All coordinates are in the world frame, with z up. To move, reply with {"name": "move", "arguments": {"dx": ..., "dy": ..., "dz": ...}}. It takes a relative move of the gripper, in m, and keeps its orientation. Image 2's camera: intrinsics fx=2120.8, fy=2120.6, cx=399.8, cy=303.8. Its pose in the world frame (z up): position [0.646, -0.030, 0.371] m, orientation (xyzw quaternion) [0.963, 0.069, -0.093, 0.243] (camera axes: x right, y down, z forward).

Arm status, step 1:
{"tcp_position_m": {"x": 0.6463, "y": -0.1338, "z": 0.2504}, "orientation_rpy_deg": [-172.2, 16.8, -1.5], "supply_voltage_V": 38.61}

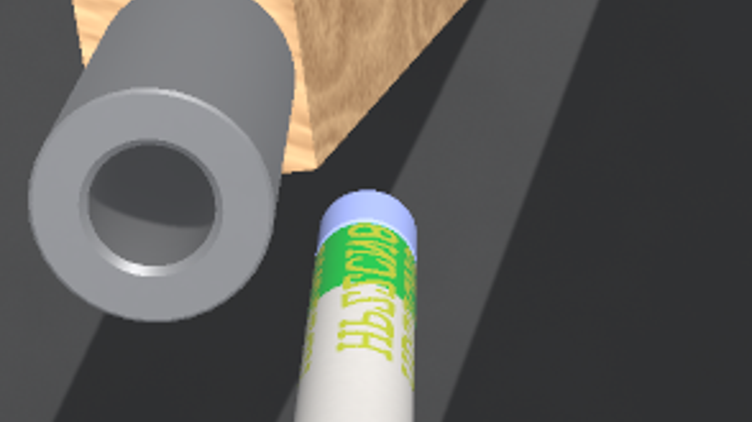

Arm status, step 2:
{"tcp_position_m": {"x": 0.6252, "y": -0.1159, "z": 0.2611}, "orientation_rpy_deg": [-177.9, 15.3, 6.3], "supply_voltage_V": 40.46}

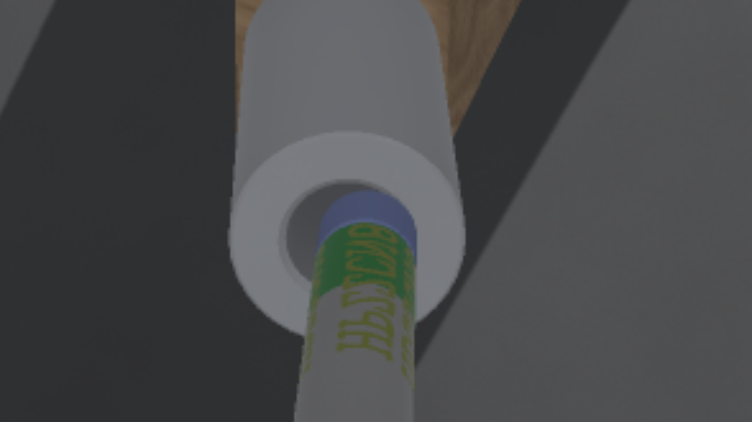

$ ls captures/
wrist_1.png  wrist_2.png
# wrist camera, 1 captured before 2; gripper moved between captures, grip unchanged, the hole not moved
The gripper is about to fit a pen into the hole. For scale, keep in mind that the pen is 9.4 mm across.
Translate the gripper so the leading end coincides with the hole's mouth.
{"name": "move", "arguments": {"dx": -0.0045, "dy": -0.0080, "dz": -0.0126}}

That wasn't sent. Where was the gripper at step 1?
{"x": 0.6463, "y": -0.1338, "z": 0.2504}
